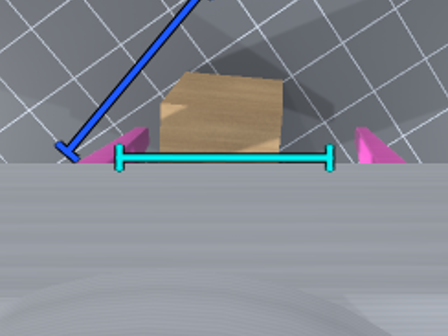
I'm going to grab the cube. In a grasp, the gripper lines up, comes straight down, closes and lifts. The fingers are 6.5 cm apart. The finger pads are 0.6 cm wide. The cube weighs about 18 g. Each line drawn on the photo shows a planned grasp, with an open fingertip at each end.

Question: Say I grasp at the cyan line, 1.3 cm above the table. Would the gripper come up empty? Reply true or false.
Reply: false
